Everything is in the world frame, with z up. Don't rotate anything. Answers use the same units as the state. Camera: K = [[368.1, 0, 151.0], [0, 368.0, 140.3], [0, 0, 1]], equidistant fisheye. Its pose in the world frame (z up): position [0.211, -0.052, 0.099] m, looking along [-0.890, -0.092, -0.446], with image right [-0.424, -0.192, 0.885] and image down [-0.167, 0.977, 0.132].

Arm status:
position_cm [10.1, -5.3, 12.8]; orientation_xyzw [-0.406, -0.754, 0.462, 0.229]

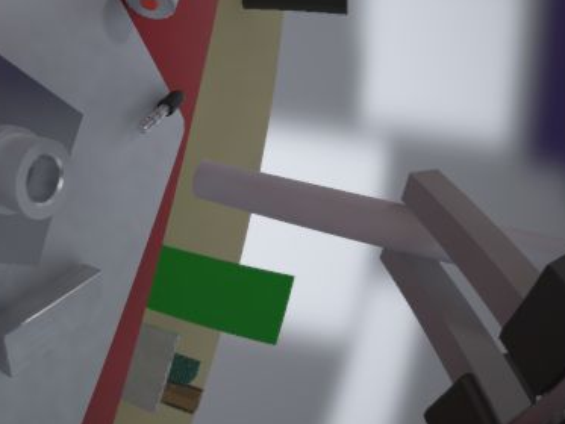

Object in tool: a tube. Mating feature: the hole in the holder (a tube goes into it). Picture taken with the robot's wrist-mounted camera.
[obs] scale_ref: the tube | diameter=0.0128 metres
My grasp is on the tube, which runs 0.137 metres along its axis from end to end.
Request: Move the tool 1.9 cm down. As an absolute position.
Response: [10.1, -5.3, 10.9]
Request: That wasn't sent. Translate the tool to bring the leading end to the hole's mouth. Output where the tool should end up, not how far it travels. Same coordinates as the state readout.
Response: [13.9, -4.4, 9.7]
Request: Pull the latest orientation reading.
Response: [-0.406, -0.754, 0.462, 0.229]
